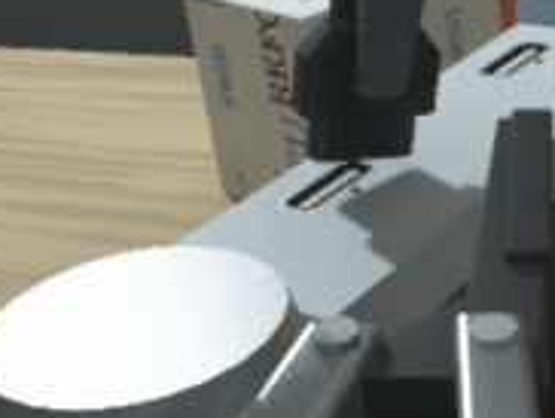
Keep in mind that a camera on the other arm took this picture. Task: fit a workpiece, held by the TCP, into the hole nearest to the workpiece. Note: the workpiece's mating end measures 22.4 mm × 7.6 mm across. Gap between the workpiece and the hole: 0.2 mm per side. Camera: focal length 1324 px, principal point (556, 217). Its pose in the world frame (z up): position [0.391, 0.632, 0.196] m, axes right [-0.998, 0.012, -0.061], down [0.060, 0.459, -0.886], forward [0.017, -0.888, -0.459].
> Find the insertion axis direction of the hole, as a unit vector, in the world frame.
[0.00, 0.00, -1.00]

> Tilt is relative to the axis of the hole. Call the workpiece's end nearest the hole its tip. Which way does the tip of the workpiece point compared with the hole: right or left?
Left

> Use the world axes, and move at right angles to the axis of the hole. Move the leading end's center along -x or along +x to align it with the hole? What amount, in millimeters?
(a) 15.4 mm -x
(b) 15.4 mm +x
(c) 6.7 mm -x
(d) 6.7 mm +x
d

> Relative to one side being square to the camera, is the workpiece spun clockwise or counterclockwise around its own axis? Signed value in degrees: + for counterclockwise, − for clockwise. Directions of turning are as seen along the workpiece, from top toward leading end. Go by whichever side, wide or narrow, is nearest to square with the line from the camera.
24

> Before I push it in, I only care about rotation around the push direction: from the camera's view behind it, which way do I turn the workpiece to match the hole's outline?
Counterclockwise

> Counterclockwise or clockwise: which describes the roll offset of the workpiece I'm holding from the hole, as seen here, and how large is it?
Clockwise, 32°.

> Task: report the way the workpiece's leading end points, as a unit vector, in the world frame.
[0.21, 0.03, -0.98]

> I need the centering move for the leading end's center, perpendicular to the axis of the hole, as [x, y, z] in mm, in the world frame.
[6.7, 3.3, 0.0]

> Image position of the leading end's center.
(359, 153)

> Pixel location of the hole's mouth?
(329, 185)

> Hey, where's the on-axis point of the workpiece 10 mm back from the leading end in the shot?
(364, 108)

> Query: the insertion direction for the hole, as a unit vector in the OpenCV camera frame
[0.06, 0.89, 0.46]

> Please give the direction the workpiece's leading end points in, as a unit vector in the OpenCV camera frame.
[-0.15, 0.89, 0.43]

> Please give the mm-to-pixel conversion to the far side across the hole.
2.0

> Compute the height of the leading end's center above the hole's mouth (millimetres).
5.3 mm

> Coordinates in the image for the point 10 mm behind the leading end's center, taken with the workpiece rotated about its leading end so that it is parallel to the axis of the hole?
(353, 108)

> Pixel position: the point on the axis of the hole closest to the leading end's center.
(325, 162)

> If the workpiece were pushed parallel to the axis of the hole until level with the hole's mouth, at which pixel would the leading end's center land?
(363, 176)
